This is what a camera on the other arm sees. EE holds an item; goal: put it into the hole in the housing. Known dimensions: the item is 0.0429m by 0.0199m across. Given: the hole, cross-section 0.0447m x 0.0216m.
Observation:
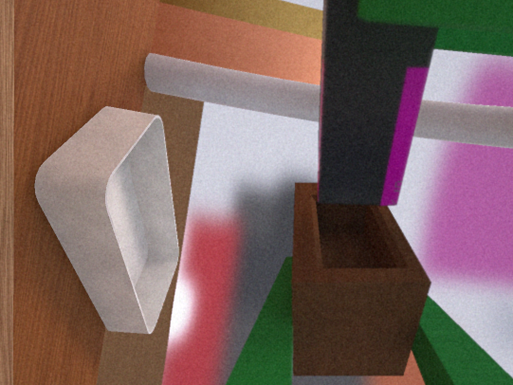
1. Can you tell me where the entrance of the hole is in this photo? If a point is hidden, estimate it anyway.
(349, 224)
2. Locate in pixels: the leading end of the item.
(349, 169)
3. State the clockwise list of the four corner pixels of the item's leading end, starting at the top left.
(320, 143), (369, 144), (392, 205), (321, 204)
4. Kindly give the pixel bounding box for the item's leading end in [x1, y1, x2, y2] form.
[320, 143, 392, 205]
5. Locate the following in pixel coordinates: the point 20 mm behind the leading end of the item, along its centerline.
(357, 101)
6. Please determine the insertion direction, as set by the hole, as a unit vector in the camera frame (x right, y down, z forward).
[0.00, 0.86, 0.51]
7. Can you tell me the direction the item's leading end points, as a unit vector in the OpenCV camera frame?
[0.00, 0.80, 0.60]
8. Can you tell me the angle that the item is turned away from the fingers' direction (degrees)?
90
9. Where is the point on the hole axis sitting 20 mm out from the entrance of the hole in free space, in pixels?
(355, 169)
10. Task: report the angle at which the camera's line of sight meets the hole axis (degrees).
60
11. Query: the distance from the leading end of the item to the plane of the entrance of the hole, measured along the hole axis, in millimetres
20.1
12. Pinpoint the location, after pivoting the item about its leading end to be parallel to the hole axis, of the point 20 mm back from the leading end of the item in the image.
(355, 100)
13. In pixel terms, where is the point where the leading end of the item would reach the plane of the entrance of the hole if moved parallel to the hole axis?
(344, 224)
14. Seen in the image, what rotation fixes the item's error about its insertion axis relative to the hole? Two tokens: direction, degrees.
anticlockwise 3
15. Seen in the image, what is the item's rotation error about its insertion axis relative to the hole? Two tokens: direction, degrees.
clockwise 3
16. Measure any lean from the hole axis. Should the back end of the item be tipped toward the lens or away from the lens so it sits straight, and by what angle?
Away from the lens, 6°
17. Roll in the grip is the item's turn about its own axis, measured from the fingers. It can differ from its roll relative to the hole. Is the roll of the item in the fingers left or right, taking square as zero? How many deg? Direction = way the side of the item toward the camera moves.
0°
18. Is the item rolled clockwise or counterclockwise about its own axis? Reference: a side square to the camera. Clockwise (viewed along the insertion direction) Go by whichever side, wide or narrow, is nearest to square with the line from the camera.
counterclockwise
